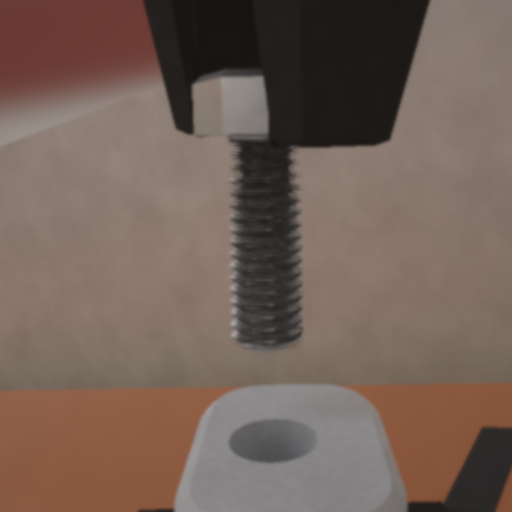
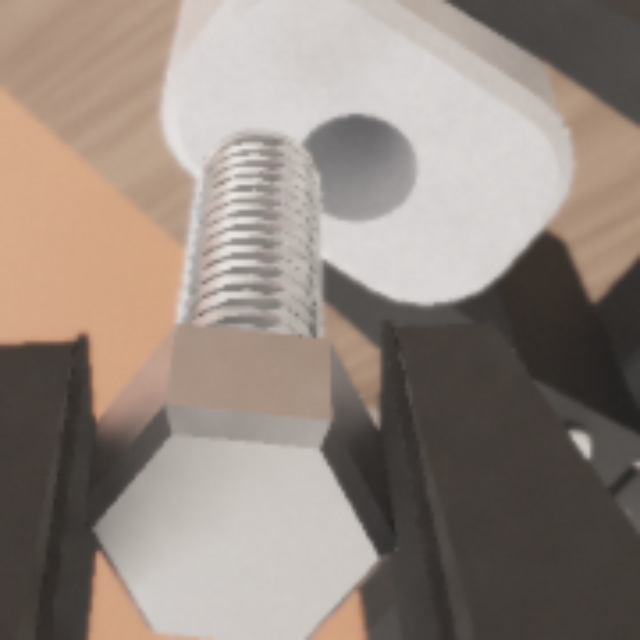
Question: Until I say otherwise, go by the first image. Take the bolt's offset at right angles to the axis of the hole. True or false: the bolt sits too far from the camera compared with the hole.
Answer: True
